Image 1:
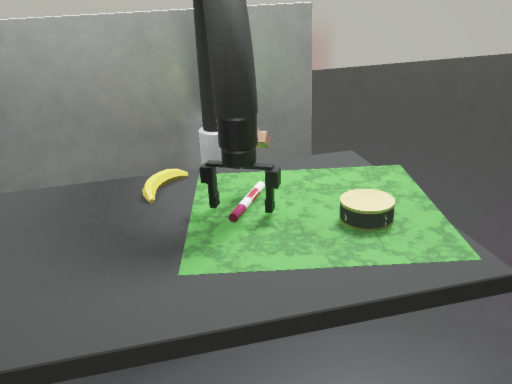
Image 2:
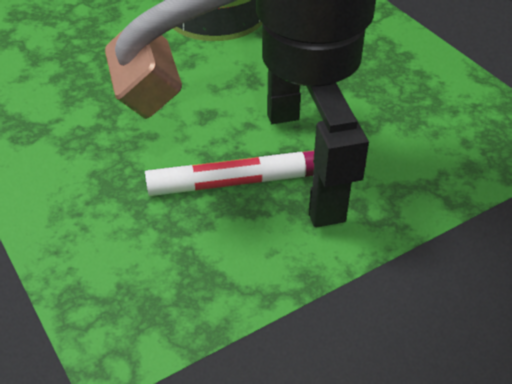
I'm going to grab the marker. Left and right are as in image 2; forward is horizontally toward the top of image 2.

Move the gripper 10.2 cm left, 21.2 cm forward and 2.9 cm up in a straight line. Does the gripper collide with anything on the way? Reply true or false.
true
